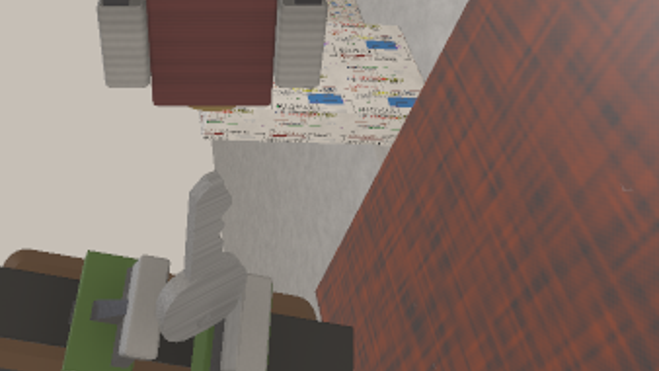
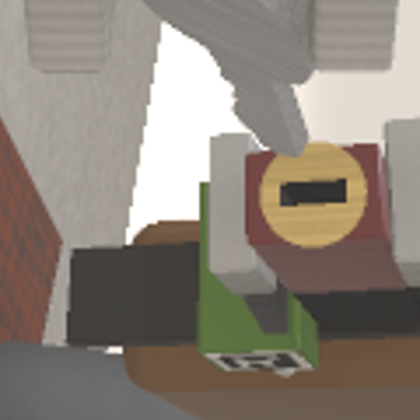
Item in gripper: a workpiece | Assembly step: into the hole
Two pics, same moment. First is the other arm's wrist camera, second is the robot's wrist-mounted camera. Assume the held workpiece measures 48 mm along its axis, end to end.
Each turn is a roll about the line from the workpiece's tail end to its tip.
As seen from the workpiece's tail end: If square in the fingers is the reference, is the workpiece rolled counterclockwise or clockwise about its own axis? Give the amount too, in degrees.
Clockwise, 32.1°

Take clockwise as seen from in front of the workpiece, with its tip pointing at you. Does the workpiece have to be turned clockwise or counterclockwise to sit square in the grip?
Clockwise

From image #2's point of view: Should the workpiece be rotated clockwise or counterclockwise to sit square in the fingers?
Counterclockwise

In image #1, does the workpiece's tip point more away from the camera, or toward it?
Toward

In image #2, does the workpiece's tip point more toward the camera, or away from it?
Away

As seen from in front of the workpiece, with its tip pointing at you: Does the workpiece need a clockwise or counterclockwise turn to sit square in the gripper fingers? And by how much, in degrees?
Clockwise, 32.1°
